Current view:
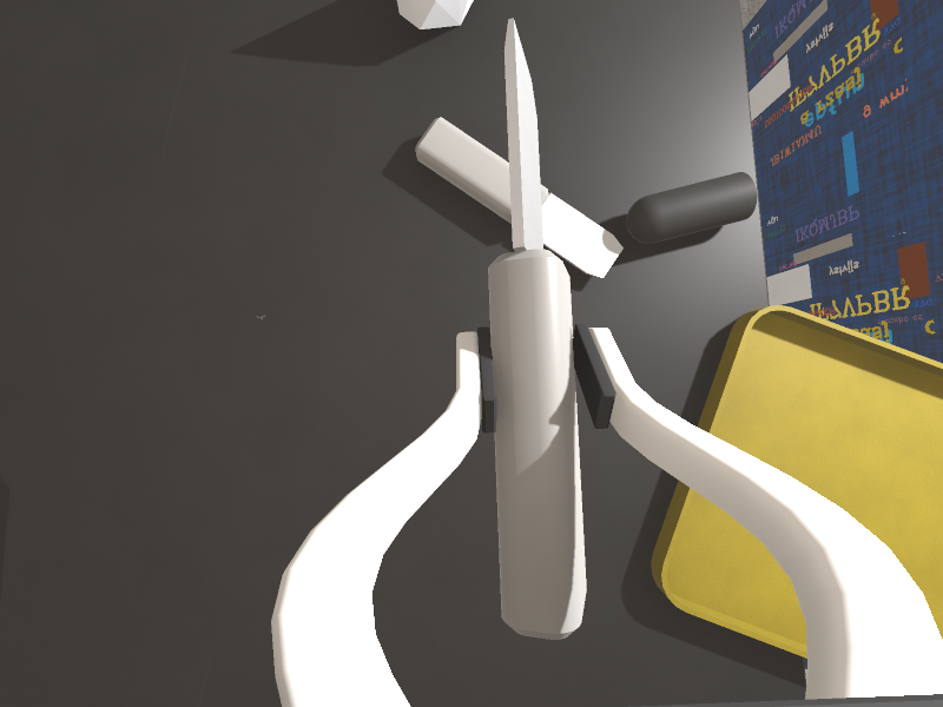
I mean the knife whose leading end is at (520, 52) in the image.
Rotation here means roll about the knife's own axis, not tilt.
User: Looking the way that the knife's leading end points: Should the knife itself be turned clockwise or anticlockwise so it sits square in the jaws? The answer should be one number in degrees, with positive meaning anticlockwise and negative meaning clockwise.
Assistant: -19
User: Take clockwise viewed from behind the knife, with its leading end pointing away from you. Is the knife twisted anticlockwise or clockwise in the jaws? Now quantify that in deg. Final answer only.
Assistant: 19 degrees anticlockwise
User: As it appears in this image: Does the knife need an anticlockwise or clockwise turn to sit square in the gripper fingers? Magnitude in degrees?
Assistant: 19 degrees clockwise
